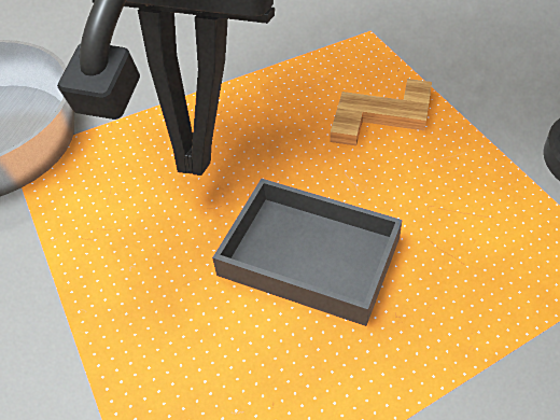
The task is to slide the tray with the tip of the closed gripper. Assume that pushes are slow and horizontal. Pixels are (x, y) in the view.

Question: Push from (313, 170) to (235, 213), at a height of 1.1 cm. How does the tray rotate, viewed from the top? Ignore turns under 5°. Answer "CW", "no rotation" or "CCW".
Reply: CCW
